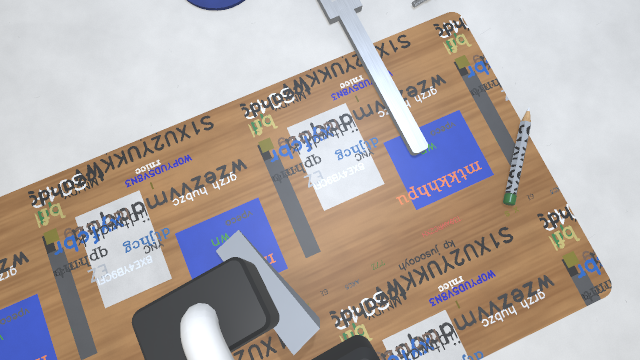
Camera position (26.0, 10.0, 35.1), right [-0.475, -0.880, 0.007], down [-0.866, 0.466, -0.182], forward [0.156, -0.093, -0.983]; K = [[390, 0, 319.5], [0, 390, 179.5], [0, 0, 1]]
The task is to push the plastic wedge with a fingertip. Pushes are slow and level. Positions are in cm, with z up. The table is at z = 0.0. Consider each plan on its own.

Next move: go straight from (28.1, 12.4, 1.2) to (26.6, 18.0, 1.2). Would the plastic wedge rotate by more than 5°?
Yes.

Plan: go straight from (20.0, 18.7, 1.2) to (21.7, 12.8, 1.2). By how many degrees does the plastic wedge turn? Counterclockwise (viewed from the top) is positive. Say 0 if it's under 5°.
49

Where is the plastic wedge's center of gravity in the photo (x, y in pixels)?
(277, 299)

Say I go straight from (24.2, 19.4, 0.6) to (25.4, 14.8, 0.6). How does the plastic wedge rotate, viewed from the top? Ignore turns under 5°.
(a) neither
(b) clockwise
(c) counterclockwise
b

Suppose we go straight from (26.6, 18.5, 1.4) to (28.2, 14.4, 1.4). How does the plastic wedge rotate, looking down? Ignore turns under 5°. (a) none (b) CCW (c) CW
c

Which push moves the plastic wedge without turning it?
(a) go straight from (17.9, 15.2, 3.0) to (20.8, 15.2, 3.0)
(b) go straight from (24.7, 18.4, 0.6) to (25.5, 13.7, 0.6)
(a)
